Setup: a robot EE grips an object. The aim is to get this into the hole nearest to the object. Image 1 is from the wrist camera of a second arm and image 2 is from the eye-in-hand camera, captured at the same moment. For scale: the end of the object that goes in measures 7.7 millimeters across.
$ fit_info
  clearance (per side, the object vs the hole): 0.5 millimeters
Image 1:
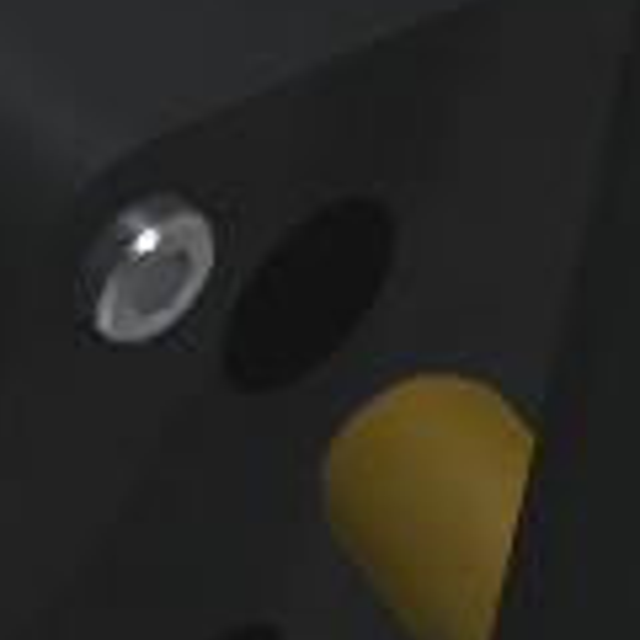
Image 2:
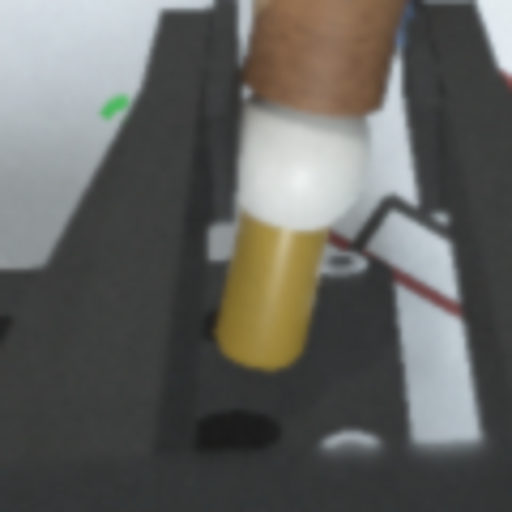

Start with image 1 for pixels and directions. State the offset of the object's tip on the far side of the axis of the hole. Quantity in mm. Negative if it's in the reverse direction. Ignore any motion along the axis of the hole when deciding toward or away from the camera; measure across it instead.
-2

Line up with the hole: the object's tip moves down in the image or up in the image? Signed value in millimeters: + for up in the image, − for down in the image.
2

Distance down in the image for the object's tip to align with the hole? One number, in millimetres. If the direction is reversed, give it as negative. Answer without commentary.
-2

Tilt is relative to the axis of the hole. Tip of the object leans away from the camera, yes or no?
Yes

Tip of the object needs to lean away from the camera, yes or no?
No

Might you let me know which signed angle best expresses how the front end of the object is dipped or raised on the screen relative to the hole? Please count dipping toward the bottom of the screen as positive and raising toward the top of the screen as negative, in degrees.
-9°

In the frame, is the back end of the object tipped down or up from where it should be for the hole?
down

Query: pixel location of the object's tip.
[401, 446]

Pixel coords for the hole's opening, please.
[308, 297]

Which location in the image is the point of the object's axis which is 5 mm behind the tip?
[471, 532]

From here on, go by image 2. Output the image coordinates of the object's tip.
[257, 349]

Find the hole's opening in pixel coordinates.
[232, 434]

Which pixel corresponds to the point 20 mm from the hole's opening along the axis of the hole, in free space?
[218, 225]

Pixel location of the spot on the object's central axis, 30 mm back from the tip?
[325, 26]

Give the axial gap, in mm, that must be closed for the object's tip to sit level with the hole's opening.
8 mm

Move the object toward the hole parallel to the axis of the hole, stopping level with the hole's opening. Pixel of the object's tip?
[262, 430]

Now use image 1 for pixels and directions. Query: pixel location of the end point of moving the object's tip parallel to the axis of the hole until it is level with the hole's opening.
[255, 328]
